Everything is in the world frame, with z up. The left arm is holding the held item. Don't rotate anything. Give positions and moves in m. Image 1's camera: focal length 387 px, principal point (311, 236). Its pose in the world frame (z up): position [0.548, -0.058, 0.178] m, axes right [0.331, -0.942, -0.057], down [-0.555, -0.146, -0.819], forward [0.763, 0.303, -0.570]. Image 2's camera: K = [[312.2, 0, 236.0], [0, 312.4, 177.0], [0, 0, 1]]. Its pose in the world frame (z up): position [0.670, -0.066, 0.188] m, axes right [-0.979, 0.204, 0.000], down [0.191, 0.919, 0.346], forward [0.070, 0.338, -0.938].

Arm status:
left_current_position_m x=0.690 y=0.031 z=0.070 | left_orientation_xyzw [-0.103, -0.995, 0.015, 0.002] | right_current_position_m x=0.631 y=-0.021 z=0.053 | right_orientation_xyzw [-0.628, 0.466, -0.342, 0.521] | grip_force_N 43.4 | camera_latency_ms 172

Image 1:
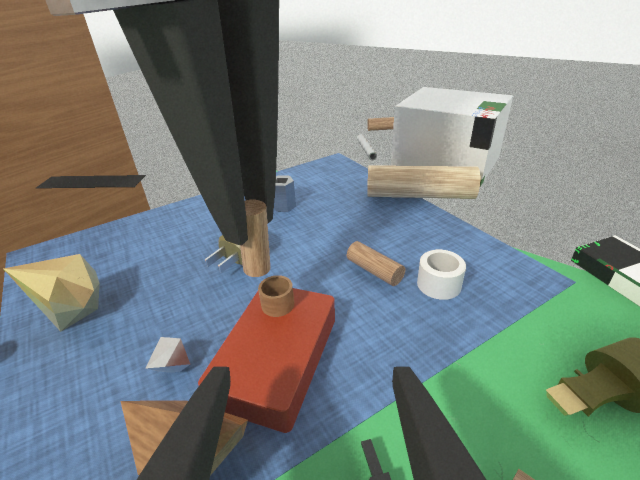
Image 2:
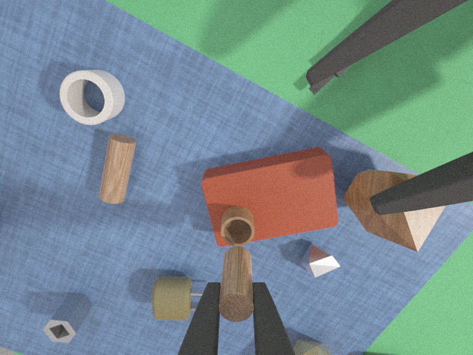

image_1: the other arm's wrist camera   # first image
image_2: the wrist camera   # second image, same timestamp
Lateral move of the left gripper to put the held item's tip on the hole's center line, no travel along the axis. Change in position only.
x=-0.002 y=-0.011 z=0.000
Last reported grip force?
43.4 N
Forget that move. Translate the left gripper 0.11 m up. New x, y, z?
x=0.690 y=0.031 z=0.180
